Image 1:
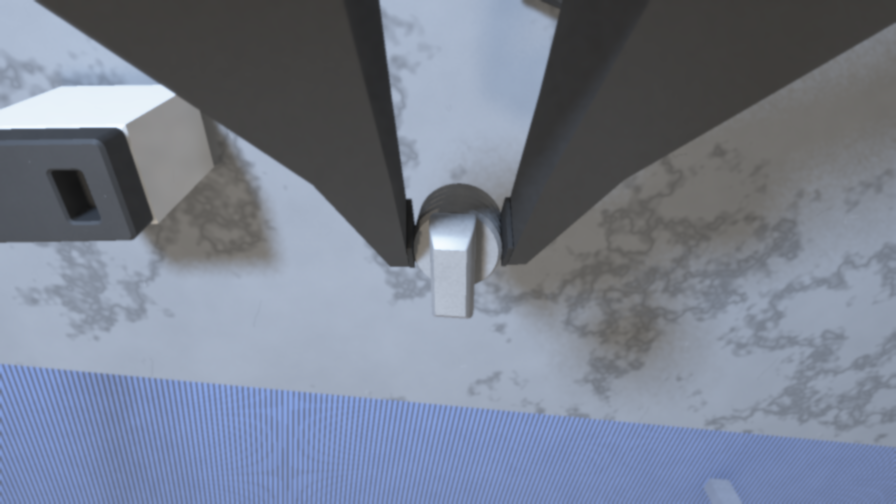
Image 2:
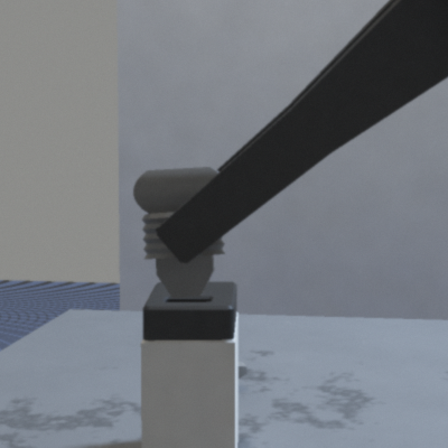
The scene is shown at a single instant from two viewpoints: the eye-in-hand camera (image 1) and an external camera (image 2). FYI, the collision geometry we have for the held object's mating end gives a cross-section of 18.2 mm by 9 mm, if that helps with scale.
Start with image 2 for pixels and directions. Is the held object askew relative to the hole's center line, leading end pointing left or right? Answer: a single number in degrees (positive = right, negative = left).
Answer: 3
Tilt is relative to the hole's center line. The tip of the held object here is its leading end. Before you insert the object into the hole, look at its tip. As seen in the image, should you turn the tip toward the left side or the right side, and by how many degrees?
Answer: The left side, 3 degrees
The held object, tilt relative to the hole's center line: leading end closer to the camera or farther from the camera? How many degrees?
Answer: 8° closer
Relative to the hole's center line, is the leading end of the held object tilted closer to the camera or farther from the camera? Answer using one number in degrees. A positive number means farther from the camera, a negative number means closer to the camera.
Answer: -8
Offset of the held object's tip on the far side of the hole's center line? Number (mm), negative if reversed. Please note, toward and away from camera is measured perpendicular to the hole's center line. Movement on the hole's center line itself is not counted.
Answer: -141
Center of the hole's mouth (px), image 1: (75, 197)
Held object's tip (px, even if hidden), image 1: (463, 202)
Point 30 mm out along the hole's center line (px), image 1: (18, 237)
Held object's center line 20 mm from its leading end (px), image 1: (458, 236)
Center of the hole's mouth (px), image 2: (188, 299)
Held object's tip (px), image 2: (187, 296)
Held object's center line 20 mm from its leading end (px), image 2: (183, 235)
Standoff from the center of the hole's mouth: 29 mm
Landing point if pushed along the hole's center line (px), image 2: (187, 384)
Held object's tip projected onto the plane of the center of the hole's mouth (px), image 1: (459, 167)
